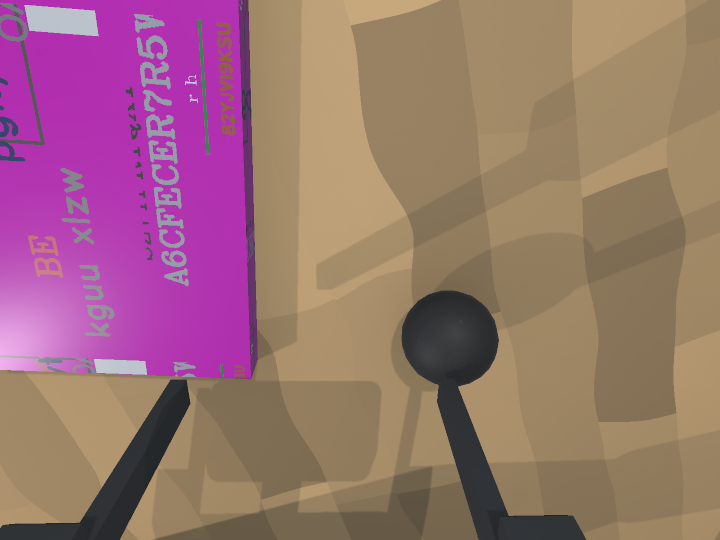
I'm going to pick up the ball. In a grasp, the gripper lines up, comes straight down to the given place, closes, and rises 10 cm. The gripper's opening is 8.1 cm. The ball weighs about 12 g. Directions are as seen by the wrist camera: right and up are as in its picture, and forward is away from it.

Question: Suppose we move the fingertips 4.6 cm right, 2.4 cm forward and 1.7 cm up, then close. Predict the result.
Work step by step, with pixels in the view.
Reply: Open fingertips: (335, 327) and (543, 327)
Their height above the table: 0.7 cm
Way in: clear.
The fingers overlap it by 2.7 cm from their tips.
Width at the pads: 3.3 cm
Once gripped, the pads press on it head-on.
Weight: about 12 g
Center of mass: (448, 337), 0.2 cm horizontally from the middle of where it's gripped
The pads can hold that.
Answer: It's held firmly, and lifts cleanly.

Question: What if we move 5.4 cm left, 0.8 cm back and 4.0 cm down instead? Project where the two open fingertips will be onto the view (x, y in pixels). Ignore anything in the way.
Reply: (3, 529) and (270, 525)

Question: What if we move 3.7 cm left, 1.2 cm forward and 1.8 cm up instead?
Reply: (98, 329) and (327, 329)

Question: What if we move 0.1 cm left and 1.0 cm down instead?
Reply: (186, 421) and (434, 419)

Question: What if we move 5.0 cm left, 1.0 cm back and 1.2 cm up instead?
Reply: (8, 361) and (280, 360)
